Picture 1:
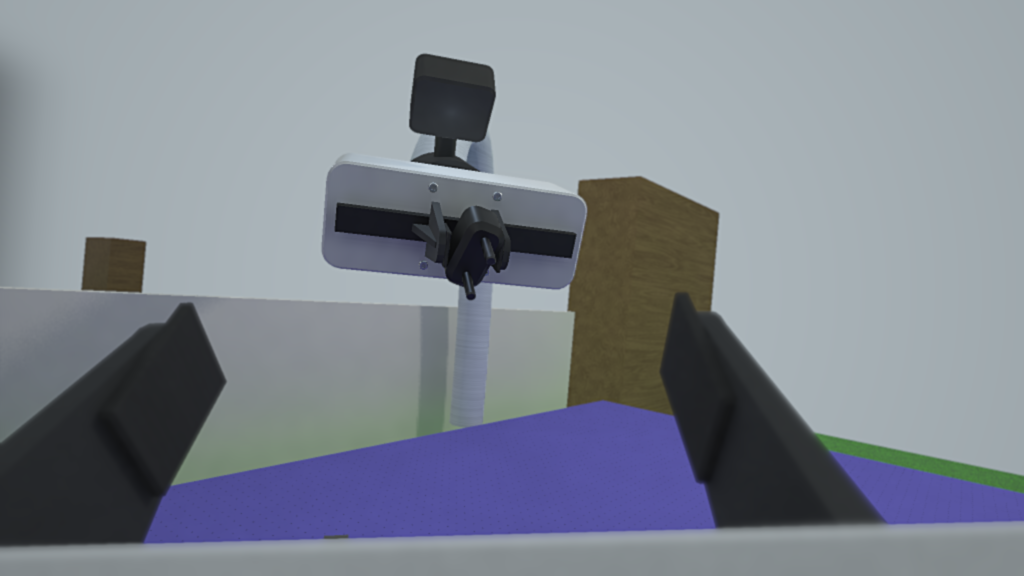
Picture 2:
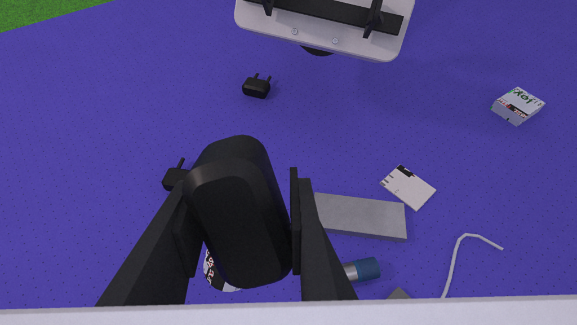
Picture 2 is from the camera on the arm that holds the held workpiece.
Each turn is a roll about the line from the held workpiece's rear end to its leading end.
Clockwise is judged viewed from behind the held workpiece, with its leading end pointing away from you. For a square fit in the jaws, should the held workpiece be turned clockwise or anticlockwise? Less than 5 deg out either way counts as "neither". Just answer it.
clockwise
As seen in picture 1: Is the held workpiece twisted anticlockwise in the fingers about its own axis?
no
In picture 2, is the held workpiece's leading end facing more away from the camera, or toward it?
away
